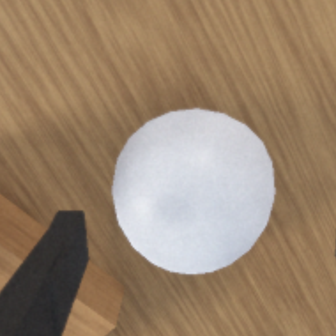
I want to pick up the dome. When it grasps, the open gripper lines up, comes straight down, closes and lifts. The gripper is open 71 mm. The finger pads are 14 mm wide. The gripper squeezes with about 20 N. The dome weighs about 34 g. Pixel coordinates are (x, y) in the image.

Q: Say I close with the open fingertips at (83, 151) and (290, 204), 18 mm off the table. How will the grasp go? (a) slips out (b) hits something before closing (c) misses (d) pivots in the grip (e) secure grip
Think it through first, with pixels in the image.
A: Way in: clear.
The fingers overlap it by 11 mm from their tips.
They meet a corner or a slope.
That's too steep for friction to hold.
Answer: a
